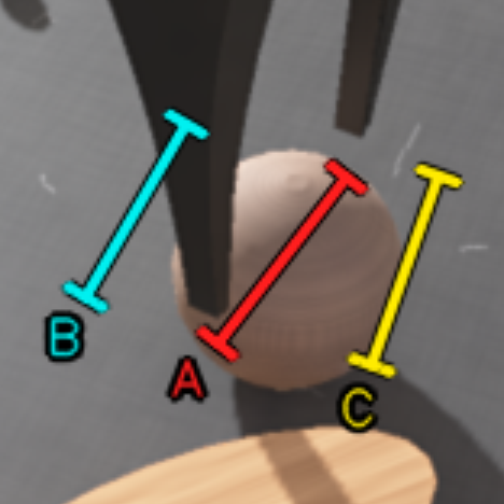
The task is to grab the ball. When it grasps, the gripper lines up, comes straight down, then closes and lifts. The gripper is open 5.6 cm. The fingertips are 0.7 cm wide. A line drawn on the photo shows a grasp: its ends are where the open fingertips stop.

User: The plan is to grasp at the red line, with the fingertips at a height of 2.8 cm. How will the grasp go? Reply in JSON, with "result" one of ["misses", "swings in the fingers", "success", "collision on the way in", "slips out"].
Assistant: {"result": "success"}
